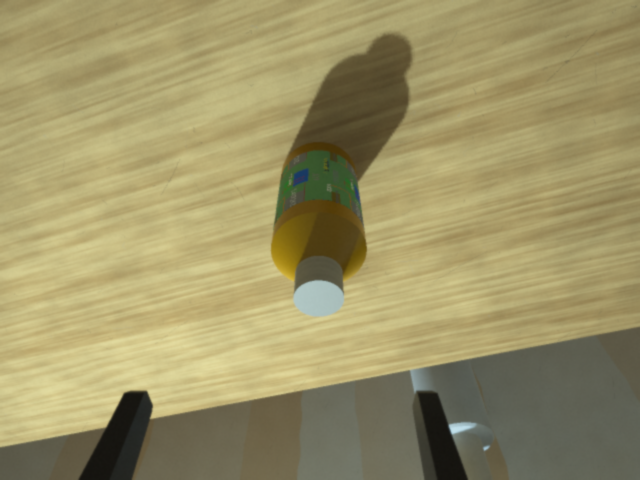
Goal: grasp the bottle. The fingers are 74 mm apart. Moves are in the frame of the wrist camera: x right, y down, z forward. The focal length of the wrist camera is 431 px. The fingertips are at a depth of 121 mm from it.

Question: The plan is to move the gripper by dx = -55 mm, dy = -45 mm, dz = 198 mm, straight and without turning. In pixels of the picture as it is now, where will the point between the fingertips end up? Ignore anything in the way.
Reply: (231, 238)

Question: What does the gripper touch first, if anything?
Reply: The bottle

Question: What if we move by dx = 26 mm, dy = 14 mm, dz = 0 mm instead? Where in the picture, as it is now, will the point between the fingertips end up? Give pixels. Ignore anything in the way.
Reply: (373, 446)

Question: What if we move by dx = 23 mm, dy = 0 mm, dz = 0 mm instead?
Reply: (362, 397)

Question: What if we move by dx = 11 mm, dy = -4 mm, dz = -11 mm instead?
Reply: (322, 399)

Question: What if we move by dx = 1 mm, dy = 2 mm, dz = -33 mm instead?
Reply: (275, 464)

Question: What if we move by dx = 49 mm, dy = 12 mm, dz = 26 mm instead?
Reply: (432, 403)

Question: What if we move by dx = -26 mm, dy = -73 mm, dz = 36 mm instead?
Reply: (220, 160)

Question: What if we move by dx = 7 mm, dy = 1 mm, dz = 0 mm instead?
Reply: (308, 402)
